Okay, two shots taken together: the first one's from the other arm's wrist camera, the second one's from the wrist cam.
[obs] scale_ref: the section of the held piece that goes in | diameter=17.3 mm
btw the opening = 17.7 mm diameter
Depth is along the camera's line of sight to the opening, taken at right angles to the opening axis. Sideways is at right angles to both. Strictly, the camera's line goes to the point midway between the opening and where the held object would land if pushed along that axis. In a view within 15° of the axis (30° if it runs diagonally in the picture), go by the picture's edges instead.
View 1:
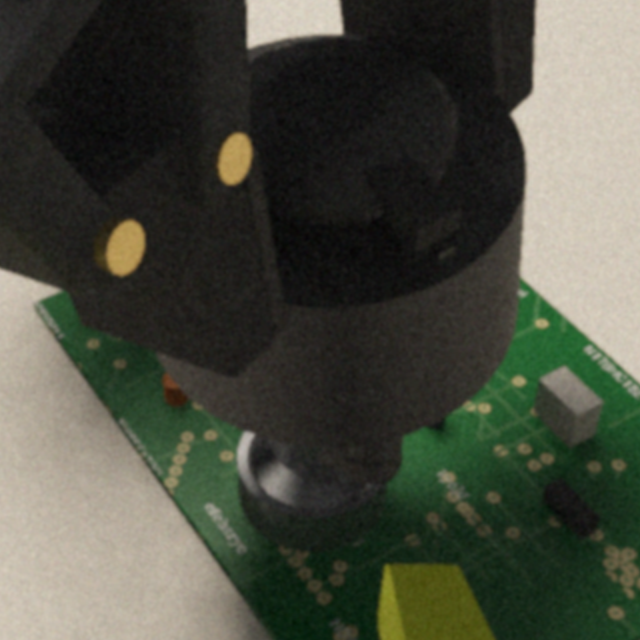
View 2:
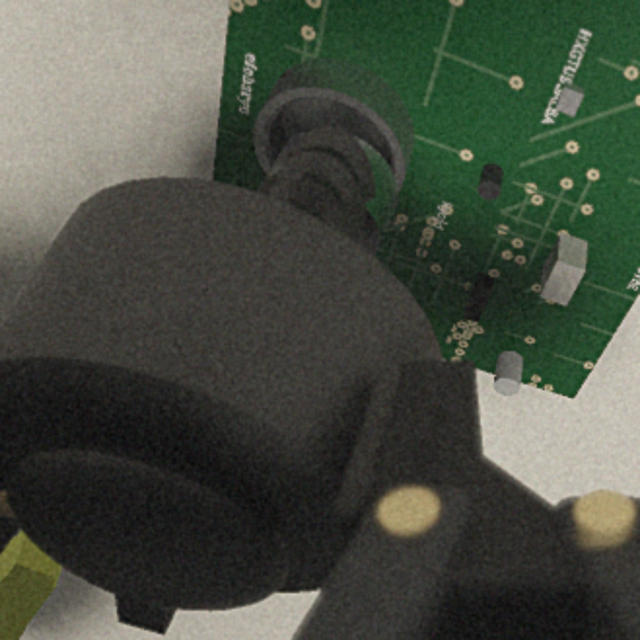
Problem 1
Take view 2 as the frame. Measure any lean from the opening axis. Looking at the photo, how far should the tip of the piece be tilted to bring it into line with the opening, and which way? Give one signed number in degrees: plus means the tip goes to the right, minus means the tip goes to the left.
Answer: -4°
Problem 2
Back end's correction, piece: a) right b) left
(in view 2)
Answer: a
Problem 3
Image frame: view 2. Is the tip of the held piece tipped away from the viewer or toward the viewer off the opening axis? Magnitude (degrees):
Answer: 5° toward
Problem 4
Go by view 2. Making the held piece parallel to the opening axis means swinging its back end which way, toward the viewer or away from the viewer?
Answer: Toward
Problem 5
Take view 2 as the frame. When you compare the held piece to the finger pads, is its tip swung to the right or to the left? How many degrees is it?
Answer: 8° right
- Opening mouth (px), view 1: (312, 457)
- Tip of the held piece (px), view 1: (329, 435)
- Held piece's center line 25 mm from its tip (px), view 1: (329, 326)
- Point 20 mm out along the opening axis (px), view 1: (315, 362)
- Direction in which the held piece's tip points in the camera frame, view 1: [0.09, 0.61, 0.79]
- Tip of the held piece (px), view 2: (341, 178)
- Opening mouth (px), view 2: (330, 156)
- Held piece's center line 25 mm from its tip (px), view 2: (277, 298)
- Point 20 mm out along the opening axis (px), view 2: (293, 243)
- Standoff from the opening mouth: 3.5 mm
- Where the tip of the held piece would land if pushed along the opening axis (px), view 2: (346, 164)
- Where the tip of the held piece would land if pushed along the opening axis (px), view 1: (328, 451)
